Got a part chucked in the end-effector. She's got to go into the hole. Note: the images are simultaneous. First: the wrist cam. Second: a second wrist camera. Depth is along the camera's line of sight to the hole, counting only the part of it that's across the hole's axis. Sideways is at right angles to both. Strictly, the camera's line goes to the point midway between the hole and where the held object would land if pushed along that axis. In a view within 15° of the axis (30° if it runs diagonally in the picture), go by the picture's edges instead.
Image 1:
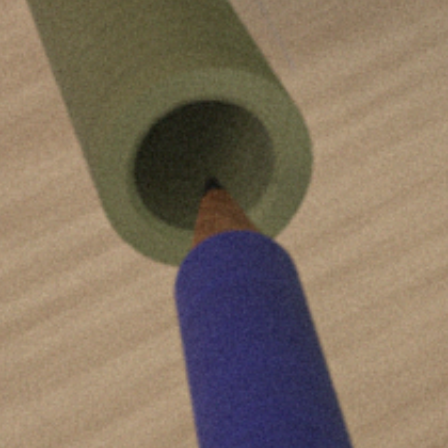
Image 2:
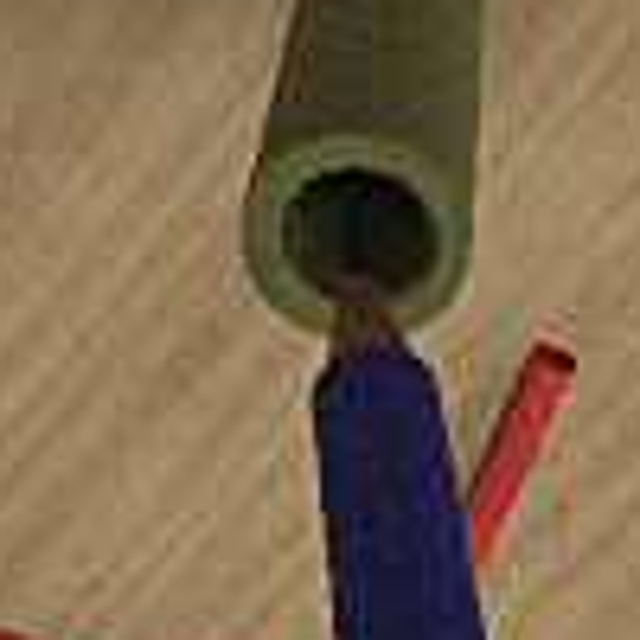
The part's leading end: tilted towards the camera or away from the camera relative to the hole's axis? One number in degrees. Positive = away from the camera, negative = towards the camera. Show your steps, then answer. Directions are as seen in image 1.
If it were straight, the part would be seen about 28° from end-on
It's seen about 22° from end-on
Its rear end leans 28 - 22 = 6° towards the camera, so its leading end points away from the camera
=> 6
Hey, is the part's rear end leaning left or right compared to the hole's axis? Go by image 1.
Left
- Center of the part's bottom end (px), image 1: (211, 181)
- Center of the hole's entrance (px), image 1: (206, 170)
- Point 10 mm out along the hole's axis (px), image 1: (230, 217)
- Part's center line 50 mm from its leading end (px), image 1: (274, 444)
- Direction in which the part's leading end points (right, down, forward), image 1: [-0.11, -0.30, 0.95]
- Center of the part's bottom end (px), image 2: (352, 252)
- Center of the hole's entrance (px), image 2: (355, 241)
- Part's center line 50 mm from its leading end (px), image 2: (404, 598)
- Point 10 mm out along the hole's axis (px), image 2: (346, 295)
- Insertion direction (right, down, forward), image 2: [0.18, -0.56, 0.81]
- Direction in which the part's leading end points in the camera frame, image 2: [0.03, -0.57, 0.82]
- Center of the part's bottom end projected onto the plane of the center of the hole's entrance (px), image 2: (354, 240)
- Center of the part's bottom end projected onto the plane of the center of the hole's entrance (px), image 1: (206, 171)
